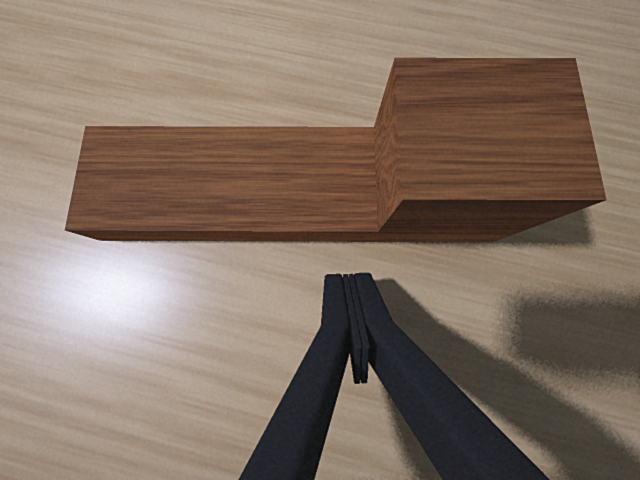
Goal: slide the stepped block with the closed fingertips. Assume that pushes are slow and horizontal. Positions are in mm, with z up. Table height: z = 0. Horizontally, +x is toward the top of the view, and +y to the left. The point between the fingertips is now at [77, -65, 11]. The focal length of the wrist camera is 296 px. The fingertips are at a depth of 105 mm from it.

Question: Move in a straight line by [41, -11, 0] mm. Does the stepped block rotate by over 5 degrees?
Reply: Yes.
